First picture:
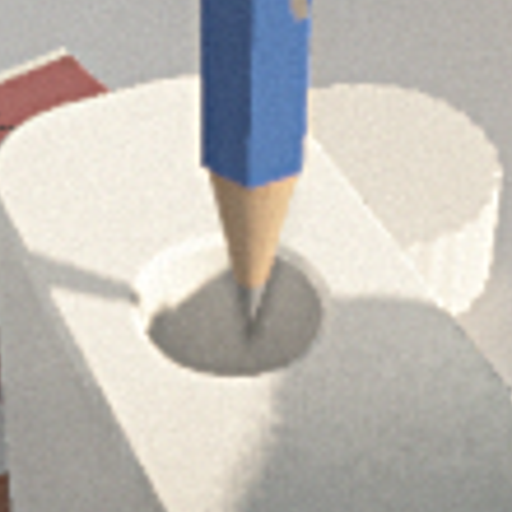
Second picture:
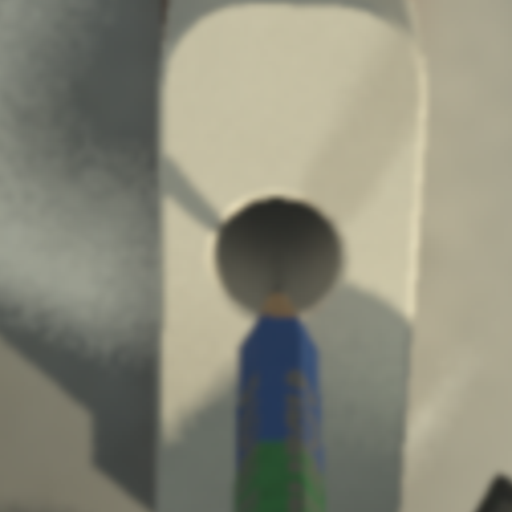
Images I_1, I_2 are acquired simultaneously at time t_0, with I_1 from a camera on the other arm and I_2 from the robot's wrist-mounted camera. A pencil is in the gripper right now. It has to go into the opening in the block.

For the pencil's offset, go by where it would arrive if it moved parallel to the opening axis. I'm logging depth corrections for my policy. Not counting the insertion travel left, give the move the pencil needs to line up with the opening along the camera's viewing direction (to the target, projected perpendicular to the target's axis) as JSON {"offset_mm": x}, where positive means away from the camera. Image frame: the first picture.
{"offset_mm": 2}
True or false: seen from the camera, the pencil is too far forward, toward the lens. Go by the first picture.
True
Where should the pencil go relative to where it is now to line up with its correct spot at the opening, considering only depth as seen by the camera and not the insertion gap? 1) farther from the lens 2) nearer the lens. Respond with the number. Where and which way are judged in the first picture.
1
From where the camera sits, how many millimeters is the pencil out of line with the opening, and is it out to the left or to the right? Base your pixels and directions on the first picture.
1 mm, to the right
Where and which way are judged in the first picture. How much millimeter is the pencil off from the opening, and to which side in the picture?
1 mm to the right
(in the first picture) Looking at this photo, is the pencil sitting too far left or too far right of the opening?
It's sitting too far right.
